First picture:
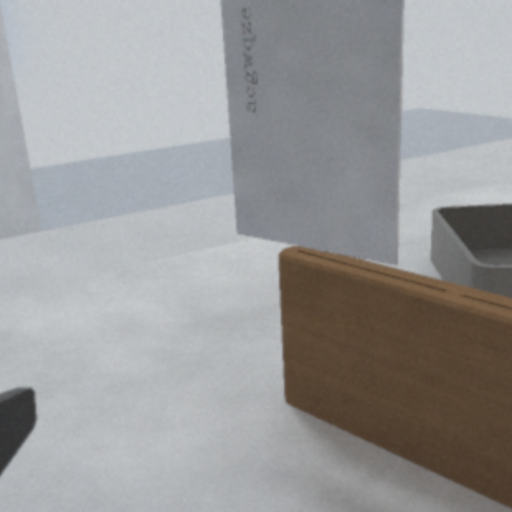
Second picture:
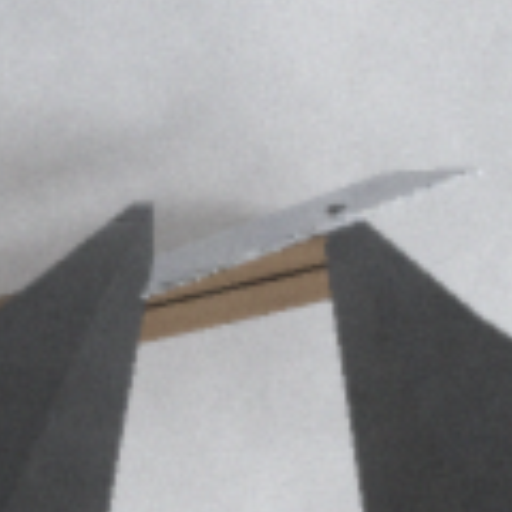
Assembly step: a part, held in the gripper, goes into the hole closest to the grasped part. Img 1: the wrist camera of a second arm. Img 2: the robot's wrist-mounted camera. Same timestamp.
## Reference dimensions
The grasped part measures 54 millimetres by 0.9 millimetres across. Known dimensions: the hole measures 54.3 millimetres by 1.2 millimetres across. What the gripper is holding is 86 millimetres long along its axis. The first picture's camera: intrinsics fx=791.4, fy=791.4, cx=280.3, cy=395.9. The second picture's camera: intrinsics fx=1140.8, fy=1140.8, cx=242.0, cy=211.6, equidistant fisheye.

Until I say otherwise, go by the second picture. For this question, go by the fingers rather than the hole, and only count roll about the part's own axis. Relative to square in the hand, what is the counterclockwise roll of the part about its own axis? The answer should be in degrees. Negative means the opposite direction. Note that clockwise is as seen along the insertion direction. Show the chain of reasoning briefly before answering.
Across its tip, its midline runs from (120, 271) to (377, 177)
Square in the fingers, that would run from (112, 222) to (385, 226)
So it's rolled about 21° counterclockwise
Answer: 21
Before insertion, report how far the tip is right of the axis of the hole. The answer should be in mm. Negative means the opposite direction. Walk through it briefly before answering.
Tip at (248, 224), hole at (216, 291)
Gap along the axis ≈ 6.7 mm
Pushed straight in, it lands at (248, 223)
Its miss has a component of 32.4 px right
Scale that way ≈ 5.19 px/mm
Offset = 32.4 / 5.19 = 6.2 mm
Answer: 6.2
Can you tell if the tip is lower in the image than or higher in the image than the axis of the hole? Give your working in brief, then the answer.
Tip at (248, 224), hole at (216, 291)
Gap along the axis ≈ 6.7 mm
Pushed straight in, it lands at (248, 223)
Its miss has a component of 68.1 px up in the image
Scale that way ≈ 5.18 px/mm
Offset = 68.1 / 5.18 = 13.1 mm
Answer: higher
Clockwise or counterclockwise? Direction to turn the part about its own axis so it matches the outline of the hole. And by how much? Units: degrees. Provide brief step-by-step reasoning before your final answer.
Across its tip, its midline runs from (120, 271) to (377, 177)
Matched to the hole, that would run from (115, 255) to (381, 193)
So it's rolled about 7° counterclockwise
Answer: 7° clockwise
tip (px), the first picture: (311, 248)
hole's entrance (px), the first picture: (365, 269)
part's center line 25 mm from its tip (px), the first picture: (308, 151)
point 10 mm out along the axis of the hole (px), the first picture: (365, 232)
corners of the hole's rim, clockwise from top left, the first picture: (297, 251), (300, 250), (445, 289), (441, 290)
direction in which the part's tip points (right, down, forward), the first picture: [0.04, 0.89, 0.45]
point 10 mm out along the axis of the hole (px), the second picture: (215, 296)
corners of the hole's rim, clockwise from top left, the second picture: (85, 318), (347, 257), (348, 263), (86, 324)
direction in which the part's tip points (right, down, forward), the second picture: [0.00, -0.03, 1.00]
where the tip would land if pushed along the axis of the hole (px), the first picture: (312, 272)
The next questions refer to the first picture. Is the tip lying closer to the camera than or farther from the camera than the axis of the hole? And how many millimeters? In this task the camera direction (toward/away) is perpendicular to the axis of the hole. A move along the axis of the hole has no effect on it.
1.8 mm closer
